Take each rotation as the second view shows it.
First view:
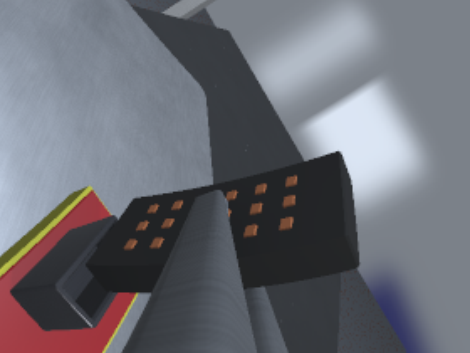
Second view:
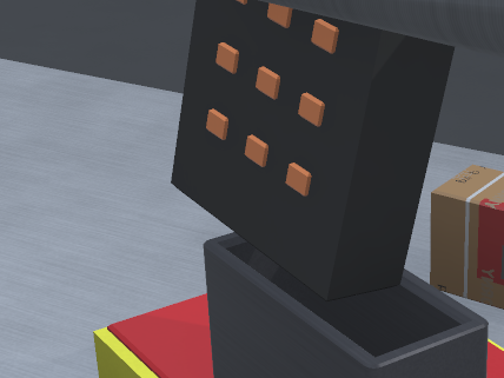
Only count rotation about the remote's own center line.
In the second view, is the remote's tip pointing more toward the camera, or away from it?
Away

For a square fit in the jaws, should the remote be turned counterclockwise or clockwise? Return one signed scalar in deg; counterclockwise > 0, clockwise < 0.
0
